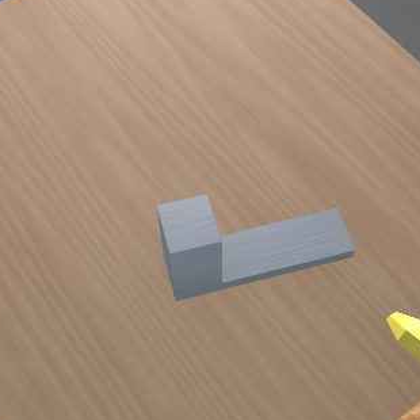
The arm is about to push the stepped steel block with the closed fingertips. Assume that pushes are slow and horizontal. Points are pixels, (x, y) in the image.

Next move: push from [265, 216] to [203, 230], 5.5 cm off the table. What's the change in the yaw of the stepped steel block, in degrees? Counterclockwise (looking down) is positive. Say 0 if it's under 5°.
0
